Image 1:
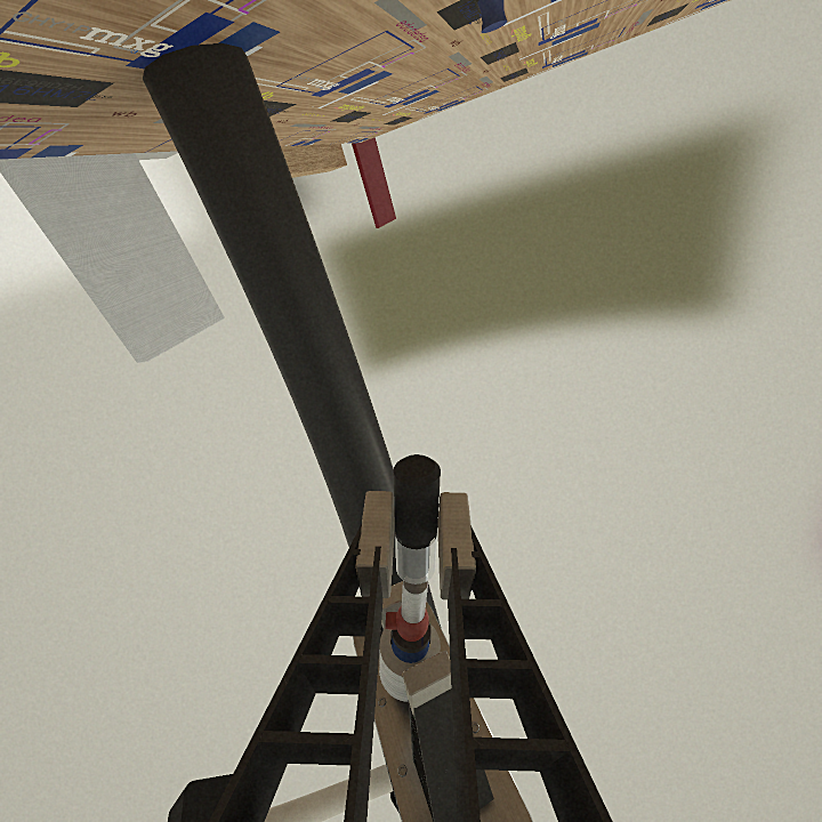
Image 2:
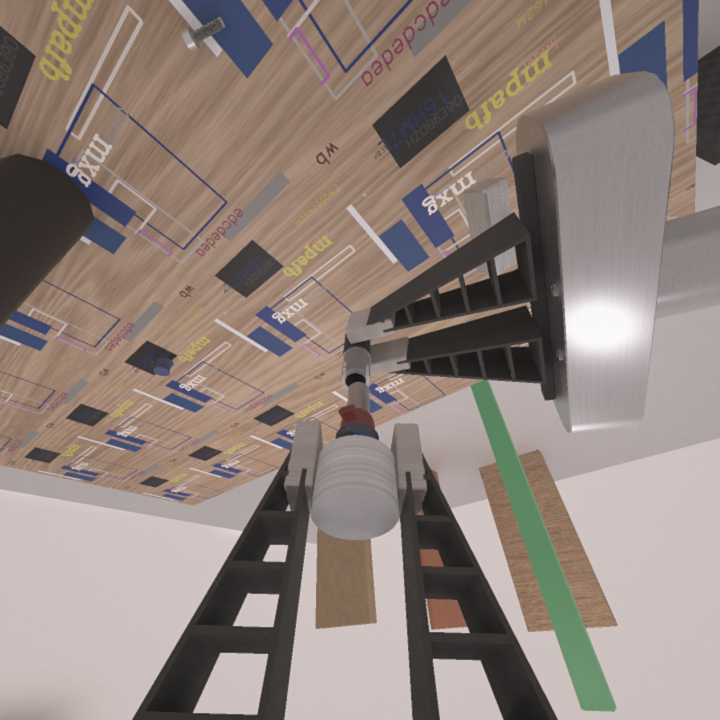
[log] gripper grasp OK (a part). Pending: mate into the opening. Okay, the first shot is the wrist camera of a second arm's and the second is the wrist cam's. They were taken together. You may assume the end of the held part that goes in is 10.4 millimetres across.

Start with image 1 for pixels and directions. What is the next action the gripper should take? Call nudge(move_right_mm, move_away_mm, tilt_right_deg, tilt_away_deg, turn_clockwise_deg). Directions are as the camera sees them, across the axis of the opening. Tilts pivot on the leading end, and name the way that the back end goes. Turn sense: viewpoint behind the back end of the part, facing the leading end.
nudge(0.0, 1.9, 3, 1, 0)
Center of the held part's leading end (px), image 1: x=415, y=583
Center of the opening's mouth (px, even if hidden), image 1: x=415, y=567
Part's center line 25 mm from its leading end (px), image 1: x=412, y=619
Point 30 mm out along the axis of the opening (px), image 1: x=415, y=610
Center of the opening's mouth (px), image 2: x=355, y=381
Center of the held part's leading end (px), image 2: x=358, y=390
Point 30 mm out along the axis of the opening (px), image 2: x=353, y=424
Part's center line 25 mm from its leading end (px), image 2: x=357, y=426
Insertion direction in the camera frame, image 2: [0.02, -0.58, 0.82]
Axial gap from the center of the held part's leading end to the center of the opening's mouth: 7.7 mm
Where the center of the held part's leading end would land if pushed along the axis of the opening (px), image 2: x=359, y=380
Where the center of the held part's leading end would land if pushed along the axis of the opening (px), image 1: x=415, y=571
